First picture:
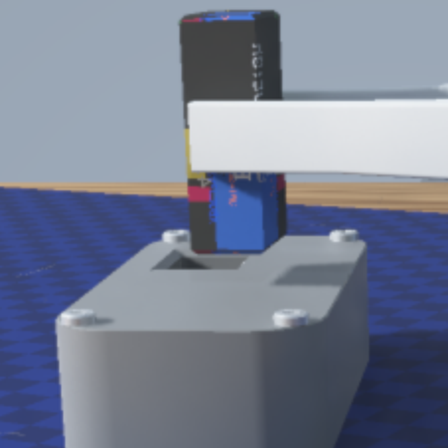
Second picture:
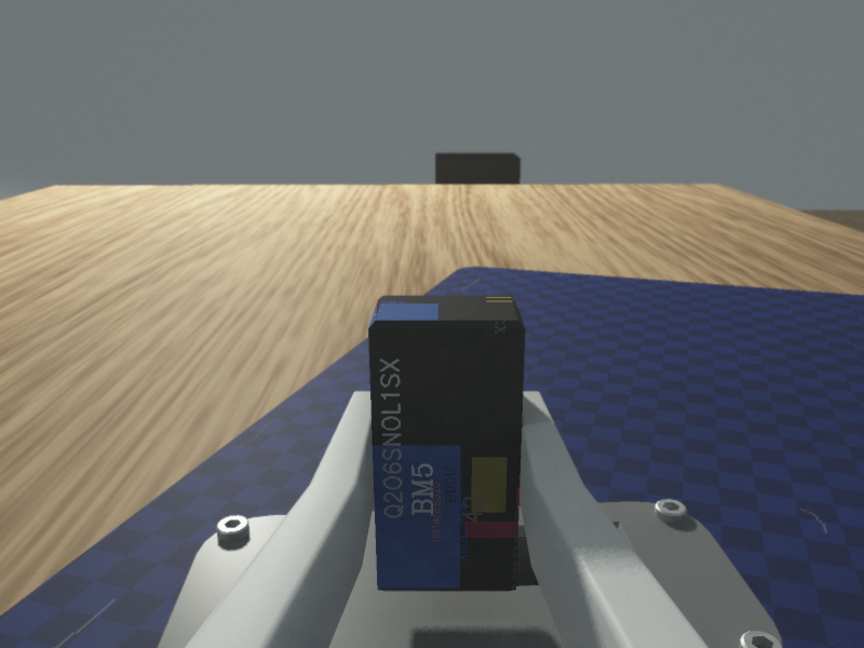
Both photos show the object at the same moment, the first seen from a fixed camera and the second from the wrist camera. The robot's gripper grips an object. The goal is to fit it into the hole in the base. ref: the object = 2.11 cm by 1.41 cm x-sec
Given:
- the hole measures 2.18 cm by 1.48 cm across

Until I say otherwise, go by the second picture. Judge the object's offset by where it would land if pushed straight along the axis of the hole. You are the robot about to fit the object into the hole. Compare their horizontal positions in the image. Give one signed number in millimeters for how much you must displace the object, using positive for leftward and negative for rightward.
-20 mm
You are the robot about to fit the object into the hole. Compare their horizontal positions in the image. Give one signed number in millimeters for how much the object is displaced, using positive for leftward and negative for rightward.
+20 mm
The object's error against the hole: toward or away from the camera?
Toward
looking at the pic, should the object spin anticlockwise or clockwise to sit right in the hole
anticlockwise
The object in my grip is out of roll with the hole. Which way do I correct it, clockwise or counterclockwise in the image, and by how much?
Counterclockwise, by 4.1°.
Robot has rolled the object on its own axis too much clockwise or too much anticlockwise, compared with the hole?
clockwise
